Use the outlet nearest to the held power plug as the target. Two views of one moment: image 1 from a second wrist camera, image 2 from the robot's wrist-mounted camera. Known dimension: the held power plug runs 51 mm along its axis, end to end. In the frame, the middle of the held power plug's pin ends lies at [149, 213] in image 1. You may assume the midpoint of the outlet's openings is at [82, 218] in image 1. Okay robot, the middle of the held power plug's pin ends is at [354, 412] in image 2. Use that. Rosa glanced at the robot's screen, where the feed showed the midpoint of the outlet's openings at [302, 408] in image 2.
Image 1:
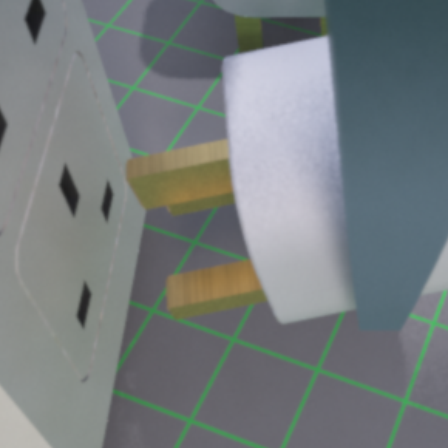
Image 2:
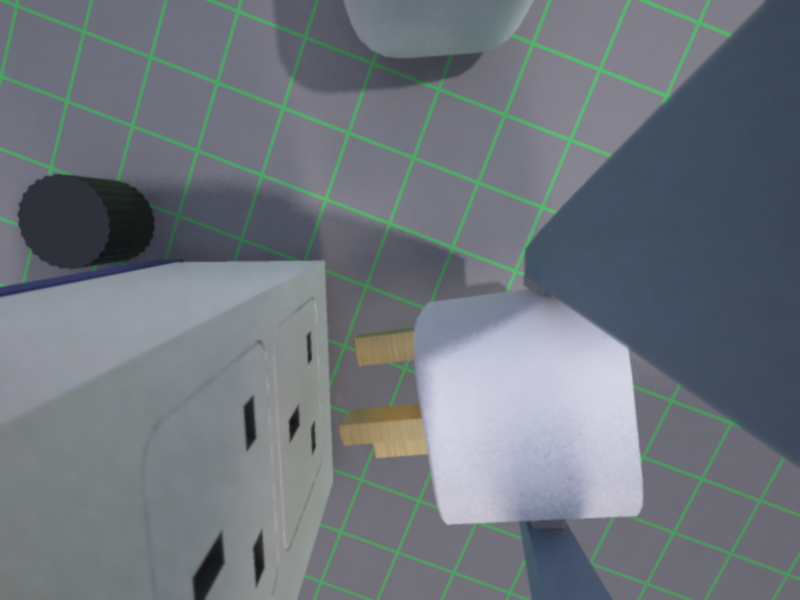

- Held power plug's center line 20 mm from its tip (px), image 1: [268, 189]
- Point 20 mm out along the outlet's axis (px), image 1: [203, 219]
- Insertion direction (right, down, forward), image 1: [-1.00, 0.00, -0.04]
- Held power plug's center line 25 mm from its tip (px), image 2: [473, 401]
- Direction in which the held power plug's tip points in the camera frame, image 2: [-0.97, 0.13, 0.20]
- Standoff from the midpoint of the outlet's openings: 11.5 mm
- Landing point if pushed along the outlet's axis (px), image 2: [300, 412]
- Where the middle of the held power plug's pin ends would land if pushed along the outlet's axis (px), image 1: [79, 213]
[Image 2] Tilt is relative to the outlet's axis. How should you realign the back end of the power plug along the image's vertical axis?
Tilt it down
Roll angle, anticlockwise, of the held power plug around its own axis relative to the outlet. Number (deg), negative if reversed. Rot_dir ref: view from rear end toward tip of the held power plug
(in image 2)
0
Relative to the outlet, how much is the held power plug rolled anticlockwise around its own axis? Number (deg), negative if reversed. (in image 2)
0
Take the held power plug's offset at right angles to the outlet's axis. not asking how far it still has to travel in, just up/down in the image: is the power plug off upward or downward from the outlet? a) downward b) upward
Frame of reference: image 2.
a
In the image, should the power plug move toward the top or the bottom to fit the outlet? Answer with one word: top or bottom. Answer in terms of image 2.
top
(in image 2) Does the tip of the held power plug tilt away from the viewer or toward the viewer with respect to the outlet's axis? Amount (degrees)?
11 degrees away
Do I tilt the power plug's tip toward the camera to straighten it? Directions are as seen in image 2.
Yes.
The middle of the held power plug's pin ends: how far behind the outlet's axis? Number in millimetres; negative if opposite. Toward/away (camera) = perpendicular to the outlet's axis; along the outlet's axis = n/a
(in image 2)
-1.6
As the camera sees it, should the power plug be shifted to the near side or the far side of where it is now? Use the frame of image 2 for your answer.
the far side
